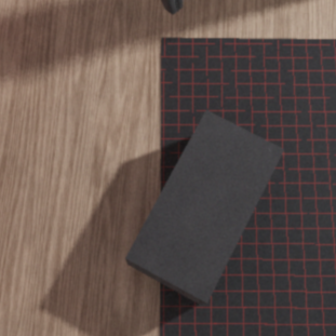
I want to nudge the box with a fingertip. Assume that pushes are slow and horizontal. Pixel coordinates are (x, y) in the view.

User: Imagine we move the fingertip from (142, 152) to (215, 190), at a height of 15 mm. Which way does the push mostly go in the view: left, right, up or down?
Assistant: right

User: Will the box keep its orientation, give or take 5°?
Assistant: No
